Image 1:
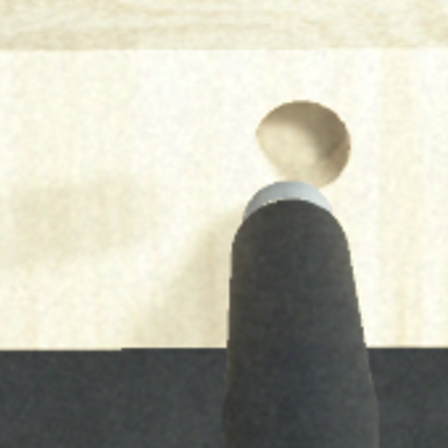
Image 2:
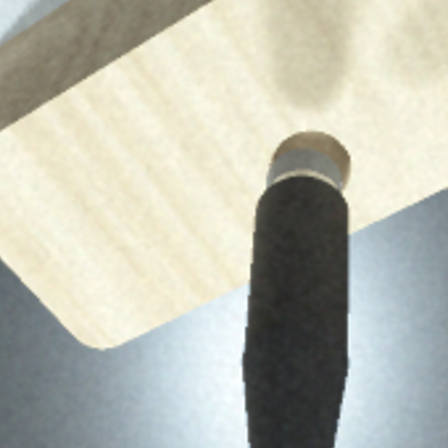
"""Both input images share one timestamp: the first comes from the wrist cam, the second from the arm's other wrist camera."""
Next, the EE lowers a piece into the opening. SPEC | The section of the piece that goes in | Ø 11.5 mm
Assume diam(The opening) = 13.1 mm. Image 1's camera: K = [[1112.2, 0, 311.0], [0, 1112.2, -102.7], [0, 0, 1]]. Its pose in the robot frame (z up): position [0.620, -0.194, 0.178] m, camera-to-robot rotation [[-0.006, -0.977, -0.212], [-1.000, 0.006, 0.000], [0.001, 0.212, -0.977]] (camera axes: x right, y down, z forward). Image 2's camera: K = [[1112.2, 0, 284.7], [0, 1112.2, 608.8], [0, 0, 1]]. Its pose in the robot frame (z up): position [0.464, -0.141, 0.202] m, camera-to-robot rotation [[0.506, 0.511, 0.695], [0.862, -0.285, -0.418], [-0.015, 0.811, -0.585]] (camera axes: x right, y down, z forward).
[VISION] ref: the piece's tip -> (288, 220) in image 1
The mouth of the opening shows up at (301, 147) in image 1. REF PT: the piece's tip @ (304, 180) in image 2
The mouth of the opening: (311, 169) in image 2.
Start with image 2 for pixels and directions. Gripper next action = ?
Tilt the piece's back end 3 degrees to the near side, pivoting on its leading end. Move the piece 1.1 mm right and 5.1 mm to the far side. Then push it straight in.
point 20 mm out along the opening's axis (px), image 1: (299, 221)
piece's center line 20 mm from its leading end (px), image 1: (293, 306)
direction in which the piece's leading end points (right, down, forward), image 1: [-0.05, -0.18, 0.98]
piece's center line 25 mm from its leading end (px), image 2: (298, 293)
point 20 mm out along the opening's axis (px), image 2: (310, 246)
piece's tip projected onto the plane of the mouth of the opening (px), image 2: (304, 140)
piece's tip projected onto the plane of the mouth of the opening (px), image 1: (289, 181)
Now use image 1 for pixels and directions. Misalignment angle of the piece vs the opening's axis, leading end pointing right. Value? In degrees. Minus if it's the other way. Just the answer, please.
-3
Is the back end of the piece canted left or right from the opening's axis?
right
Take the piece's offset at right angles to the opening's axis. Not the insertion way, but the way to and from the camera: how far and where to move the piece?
5.0 mm closer to the camera
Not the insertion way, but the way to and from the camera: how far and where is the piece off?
5.0 mm too far from the camera
